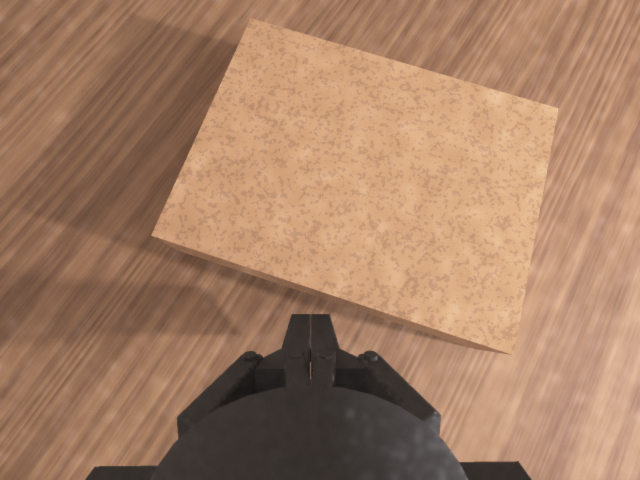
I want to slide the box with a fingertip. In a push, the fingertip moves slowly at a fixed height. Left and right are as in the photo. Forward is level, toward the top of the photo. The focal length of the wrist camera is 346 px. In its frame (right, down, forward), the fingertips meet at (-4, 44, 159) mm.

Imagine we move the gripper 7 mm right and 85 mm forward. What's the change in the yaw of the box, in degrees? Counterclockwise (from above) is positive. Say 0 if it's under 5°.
-17

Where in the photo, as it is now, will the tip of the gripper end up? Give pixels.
(325, 165)

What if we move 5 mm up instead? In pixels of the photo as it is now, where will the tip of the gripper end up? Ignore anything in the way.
(310, 336)

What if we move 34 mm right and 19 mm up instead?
(392, 337)

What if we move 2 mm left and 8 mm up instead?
(305, 336)

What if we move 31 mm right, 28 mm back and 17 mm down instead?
(373, 394)
